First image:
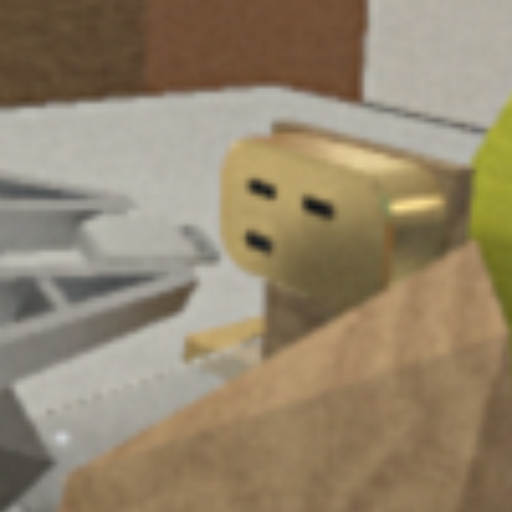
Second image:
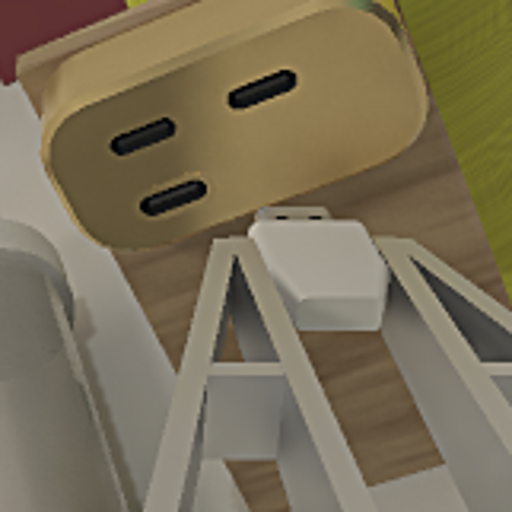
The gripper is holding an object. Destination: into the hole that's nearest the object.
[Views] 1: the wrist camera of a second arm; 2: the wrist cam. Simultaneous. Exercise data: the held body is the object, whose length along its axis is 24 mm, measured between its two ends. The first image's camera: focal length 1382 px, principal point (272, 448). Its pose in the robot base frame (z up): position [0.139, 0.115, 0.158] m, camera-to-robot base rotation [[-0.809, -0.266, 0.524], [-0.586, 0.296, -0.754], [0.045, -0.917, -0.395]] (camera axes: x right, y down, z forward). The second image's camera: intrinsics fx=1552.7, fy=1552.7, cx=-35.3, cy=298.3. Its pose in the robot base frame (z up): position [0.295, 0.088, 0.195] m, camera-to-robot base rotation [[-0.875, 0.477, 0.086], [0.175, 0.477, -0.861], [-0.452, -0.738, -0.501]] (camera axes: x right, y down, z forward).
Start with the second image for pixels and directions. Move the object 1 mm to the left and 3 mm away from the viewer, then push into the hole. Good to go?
Not yet. That move goes the wrong way. Swing the object's rear end 6 degrees to the left and 9 degrees away from the viewer, pivoting on its tip. Roll it 27 degrees anticlockwise, as seen from its rear end. Shift the object 1 mm to the left and 3 mm toward the viewer. Then push it straight in.
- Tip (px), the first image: (205, 243)
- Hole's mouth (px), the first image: (318, 207)
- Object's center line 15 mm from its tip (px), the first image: (136, 247)
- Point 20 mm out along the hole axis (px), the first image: (224, 221)
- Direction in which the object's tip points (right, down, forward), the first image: [0.68, -0.14, 0.72]
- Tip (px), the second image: (291, 216)
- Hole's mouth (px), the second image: (262, 90)
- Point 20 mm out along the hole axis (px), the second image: (278, 176)
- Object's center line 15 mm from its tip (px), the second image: (319, 274)
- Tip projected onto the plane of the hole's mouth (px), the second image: (271, 111)
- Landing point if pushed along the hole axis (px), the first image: (317, 226)
